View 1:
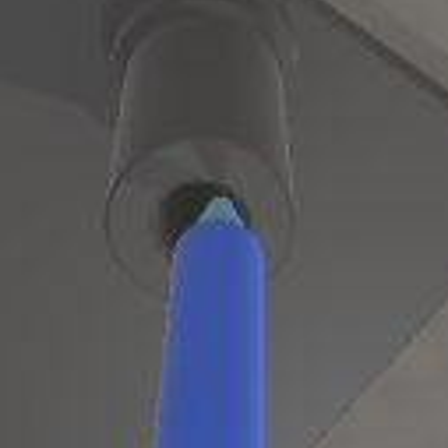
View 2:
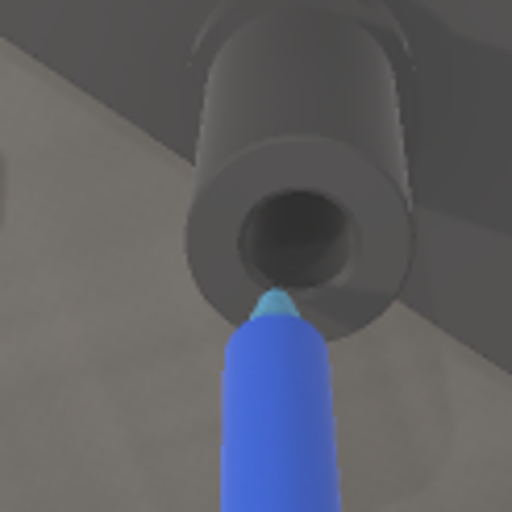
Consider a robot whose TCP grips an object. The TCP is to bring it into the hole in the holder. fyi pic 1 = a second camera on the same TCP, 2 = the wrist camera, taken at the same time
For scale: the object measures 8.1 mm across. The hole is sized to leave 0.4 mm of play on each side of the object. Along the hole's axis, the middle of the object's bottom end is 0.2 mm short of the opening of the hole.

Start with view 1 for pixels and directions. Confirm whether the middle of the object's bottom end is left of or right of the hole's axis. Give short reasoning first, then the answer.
Leading end at [221, 193], hole at [199, 225]
Gap along the axis ≈ 0.2 mm
Pushed straight in, it lands at [221, 192]
Its miss has a component of 21.1 px right
Scale that way ≈ 10.13 px/mm
Offset = 21.1 / 10.13 = 2.1 mm
So: right
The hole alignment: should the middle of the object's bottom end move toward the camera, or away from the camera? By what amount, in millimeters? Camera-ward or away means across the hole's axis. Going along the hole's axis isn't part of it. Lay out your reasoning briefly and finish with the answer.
View 1: leading end at [221, 193], hole at [199, 225]
View 2: leading end at [274, 284], hole at [300, 244]
Let g be the gap along the axis, d the offset away from view 1's camera, and s the offset to the right in view 1
s ≈ 2.1 mm
In view 1 it looks -3.2 mm out along the axis: 0.45 g + 0.89 d - 0.01 s = -3.2
In view 2 it looks 3.4 mm out along the axis: 0.41 g - 0.91 d = 3.4
Solving: g = 0.2 mm, d = -3.7 mm
So: 3.7 mm away
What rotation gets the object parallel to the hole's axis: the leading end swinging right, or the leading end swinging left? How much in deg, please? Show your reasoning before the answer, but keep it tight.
Leading end at [221, 193]
30 mm back along its center line: [212, 353]
If it were straight, that would be at [221, 353]
The difference has a component of 8.9 px left
At about 12.28 px/mm, that's 8.9 / 12.28 = 0.7 mm
Its rear end leans asin(0.7 / 30) = 1° that way, so its leading end points right
So: 1° left
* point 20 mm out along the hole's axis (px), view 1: [197, 327]
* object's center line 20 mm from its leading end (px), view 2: [277, 401]
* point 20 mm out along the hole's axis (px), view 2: [299, 356]
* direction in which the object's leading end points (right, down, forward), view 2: [-0.06, -0.38, 0.92]
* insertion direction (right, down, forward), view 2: [-0.04, -0.38, 0.93]
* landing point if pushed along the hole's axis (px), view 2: [274, 284]
